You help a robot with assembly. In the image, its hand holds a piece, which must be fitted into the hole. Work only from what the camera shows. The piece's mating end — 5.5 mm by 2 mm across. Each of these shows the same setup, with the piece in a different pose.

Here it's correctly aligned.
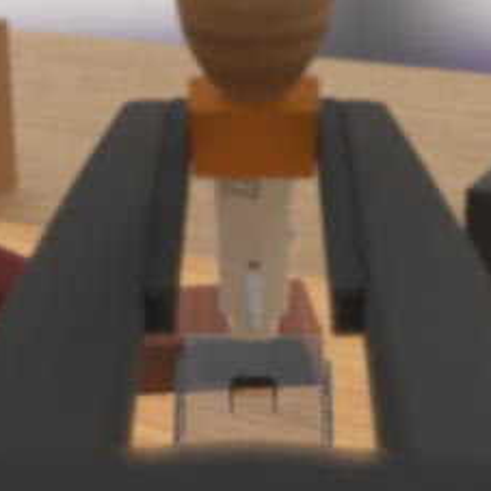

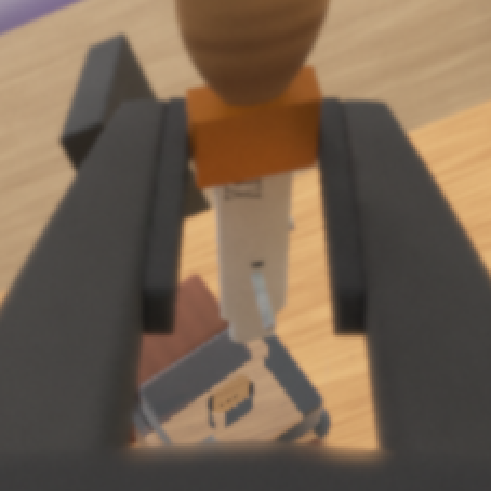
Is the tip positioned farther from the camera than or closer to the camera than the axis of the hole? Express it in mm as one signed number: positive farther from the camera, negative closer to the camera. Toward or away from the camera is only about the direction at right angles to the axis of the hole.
4.3
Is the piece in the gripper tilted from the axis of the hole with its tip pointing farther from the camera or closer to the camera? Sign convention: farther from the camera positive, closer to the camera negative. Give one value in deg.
-2
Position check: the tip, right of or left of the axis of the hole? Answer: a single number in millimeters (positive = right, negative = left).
2.5
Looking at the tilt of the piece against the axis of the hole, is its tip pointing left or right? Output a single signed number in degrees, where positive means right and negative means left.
1
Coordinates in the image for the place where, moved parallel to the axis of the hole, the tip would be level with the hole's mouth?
(252, 361)

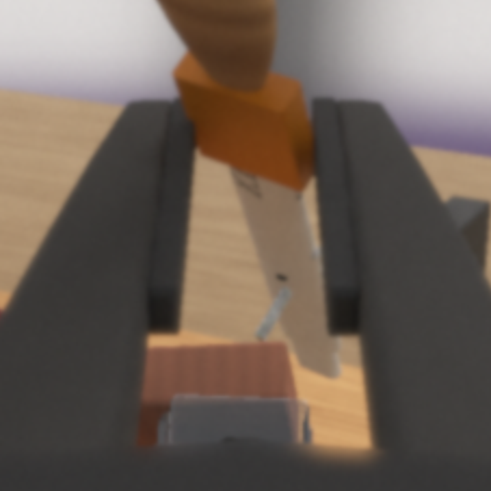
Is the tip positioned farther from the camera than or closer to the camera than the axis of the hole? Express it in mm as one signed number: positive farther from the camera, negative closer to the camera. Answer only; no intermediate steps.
2.6
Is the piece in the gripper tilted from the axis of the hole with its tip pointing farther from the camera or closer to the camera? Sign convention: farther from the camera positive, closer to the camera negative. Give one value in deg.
0
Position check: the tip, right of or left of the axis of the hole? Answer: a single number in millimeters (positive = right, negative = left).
6.9
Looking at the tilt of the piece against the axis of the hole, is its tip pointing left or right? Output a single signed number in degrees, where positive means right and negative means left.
15
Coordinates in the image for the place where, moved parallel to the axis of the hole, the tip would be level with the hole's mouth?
(296, 445)

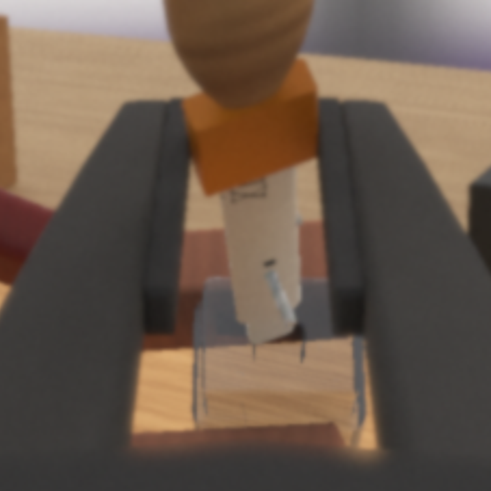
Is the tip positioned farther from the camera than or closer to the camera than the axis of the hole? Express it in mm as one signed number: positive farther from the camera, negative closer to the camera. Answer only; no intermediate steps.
-0.5
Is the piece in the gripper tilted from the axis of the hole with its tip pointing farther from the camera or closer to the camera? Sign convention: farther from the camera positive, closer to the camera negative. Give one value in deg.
0
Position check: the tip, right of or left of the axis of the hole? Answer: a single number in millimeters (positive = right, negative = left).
-1.1
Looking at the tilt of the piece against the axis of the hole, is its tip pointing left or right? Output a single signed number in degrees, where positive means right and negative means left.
3
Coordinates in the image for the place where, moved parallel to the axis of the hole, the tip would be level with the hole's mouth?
(270, 337)

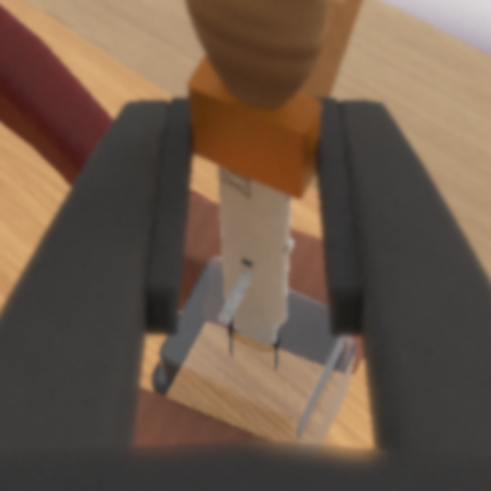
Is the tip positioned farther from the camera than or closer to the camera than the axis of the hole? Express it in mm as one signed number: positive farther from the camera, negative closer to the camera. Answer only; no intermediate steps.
0.3
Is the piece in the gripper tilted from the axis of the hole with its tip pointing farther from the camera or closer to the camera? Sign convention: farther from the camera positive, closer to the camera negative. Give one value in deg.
0
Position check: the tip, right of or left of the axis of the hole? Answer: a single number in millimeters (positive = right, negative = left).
0.2
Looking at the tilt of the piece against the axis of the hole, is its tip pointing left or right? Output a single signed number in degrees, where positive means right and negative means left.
0
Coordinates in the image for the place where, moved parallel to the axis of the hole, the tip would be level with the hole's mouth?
(255, 332)

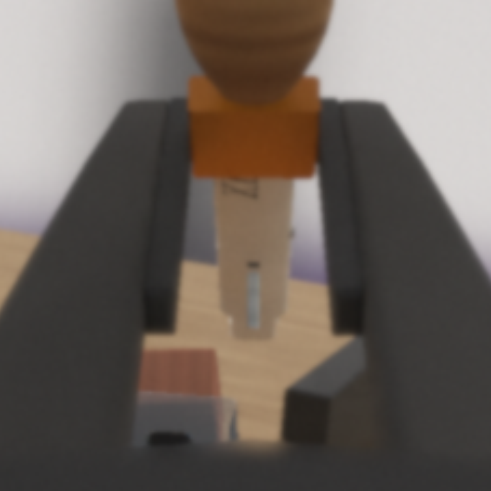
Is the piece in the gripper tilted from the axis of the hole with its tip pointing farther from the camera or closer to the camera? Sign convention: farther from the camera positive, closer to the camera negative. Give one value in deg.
10
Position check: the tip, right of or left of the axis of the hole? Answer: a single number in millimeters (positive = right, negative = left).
6.7
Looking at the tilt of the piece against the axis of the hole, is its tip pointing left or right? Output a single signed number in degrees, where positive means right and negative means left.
7
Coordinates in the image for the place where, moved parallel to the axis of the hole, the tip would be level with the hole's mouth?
(220, 445)

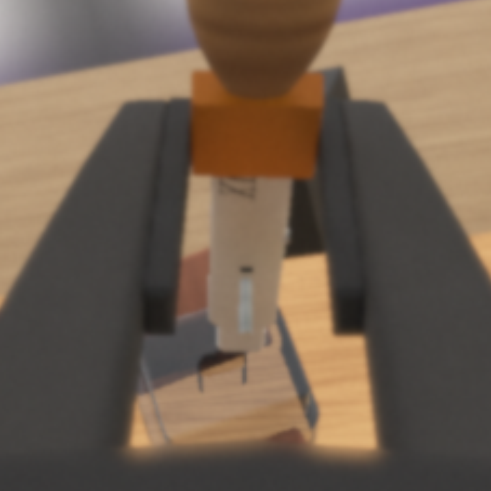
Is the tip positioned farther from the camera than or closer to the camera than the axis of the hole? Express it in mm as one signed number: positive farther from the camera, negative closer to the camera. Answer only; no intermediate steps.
-1.2
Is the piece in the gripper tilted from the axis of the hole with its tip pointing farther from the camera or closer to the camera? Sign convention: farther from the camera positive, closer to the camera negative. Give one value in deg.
-2
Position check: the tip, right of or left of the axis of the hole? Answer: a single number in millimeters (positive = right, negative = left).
2.4
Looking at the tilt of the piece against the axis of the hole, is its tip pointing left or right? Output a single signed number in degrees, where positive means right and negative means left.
-2
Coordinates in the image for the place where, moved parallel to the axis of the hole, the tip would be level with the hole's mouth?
(241, 370)

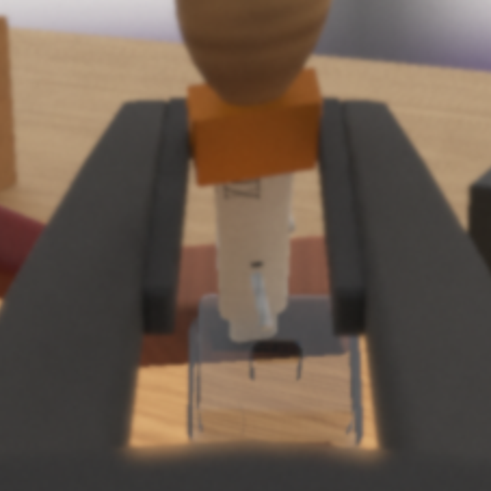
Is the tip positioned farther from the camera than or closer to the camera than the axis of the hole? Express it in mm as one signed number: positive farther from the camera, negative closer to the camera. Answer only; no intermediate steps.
2.0
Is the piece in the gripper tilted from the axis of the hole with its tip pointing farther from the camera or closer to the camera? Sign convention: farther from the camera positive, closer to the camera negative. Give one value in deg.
0
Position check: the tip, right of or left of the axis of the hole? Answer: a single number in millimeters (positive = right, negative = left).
-2.7
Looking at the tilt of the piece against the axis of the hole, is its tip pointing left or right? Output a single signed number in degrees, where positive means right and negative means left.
0
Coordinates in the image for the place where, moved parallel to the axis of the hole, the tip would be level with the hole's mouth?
(253, 335)
